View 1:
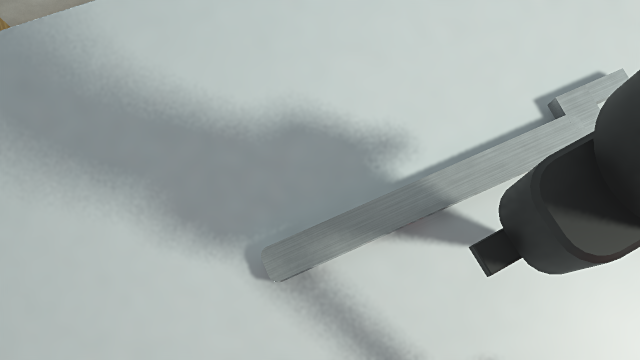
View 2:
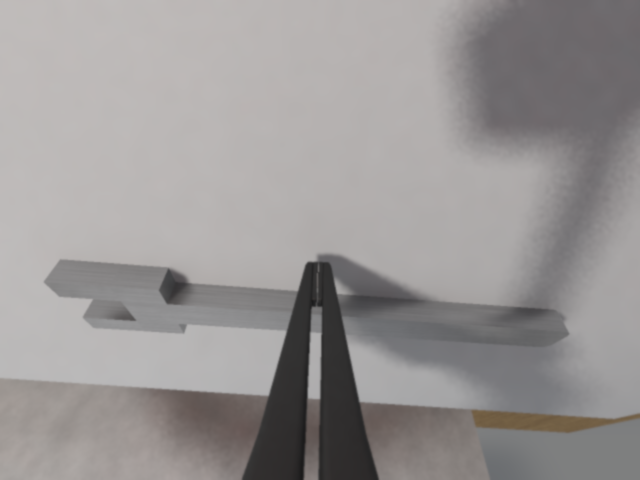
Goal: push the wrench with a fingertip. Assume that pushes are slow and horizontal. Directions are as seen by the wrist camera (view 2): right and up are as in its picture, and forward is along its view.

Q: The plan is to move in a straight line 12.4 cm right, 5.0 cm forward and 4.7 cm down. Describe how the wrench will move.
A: It slides, and turns clockwise by about 10° (seen from above).

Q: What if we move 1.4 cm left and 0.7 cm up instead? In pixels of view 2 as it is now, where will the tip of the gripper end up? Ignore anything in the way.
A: (284, 248)
